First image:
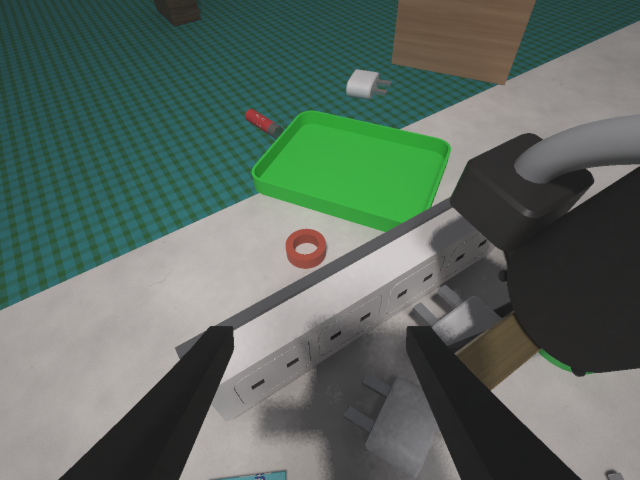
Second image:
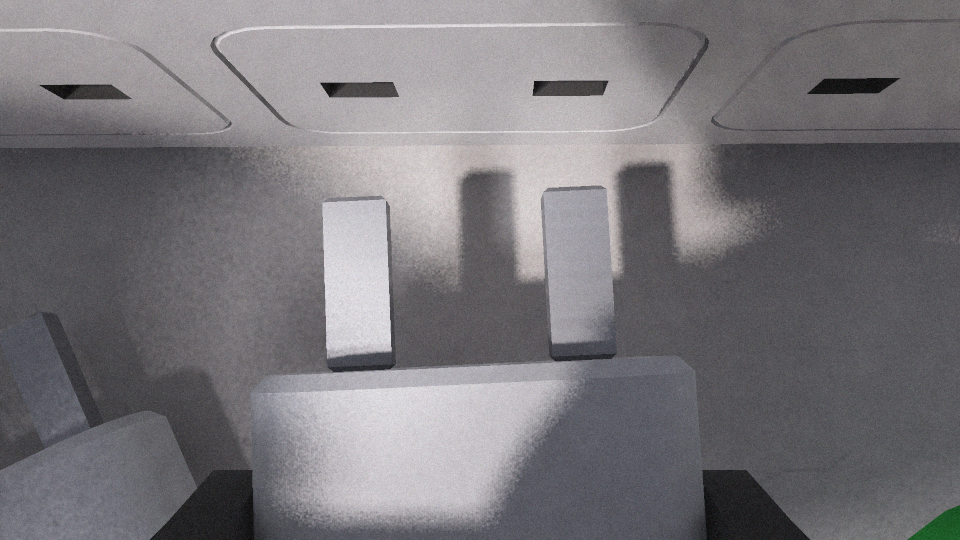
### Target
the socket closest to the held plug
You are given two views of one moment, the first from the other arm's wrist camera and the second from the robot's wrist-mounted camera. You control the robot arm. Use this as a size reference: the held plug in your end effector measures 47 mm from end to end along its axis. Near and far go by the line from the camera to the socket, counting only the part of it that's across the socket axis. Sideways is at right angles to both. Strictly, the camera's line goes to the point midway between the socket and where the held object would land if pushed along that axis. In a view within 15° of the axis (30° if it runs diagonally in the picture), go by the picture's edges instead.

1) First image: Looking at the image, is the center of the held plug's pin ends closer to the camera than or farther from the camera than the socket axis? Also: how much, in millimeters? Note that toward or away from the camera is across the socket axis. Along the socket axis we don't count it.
closer, 1.6 mm

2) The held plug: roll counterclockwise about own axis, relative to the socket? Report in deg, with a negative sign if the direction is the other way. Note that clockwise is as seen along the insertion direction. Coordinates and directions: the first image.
-1.7

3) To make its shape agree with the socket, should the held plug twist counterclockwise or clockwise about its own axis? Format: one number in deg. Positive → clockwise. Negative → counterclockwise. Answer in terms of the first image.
-1.7

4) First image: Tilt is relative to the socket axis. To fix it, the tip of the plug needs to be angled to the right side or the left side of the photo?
It needs to be angled to the right side.

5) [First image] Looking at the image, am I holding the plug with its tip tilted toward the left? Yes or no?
Yes

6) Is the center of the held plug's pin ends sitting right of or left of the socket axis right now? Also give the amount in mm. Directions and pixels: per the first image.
right, 1.0 mm

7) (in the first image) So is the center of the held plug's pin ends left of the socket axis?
no

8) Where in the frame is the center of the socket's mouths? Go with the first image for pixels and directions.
(415, 285)

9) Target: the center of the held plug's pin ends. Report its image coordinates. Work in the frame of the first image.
(428, 297)

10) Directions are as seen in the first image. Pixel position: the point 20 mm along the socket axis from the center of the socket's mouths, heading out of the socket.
(437, 308)

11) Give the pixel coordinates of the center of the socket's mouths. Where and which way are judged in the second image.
(464, 89)

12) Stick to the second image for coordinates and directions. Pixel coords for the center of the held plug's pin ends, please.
(464, 194)

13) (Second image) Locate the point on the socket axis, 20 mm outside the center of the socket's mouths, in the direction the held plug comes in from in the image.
(464, 278)

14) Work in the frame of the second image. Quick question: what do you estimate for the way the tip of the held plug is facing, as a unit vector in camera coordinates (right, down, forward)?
[-0.05, -0.99, 0.10]

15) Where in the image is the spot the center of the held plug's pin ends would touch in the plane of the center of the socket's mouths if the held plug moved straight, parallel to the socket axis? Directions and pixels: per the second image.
(465, 83)

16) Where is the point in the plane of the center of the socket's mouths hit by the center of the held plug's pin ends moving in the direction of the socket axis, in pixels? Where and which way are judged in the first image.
(415, 284)

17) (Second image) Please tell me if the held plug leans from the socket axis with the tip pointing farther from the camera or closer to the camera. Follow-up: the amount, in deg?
farther, 0.2°
